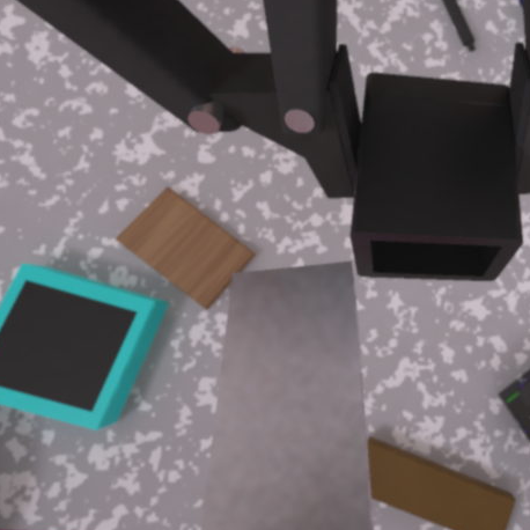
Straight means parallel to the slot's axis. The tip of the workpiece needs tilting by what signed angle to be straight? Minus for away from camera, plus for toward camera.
+14°

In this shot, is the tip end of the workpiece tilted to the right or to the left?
It's tilted to the left.

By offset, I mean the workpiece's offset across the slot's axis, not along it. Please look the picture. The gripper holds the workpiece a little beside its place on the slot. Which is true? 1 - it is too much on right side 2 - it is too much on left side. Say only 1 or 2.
2

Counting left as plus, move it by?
-21.7 mm

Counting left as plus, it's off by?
21.7 mm

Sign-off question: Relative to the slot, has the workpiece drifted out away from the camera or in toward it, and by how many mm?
In toward the camera, 3.1 mm

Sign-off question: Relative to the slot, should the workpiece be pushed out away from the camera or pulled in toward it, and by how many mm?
Out away from the camera, 3.1 mm

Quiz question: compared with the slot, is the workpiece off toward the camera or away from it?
Toward it
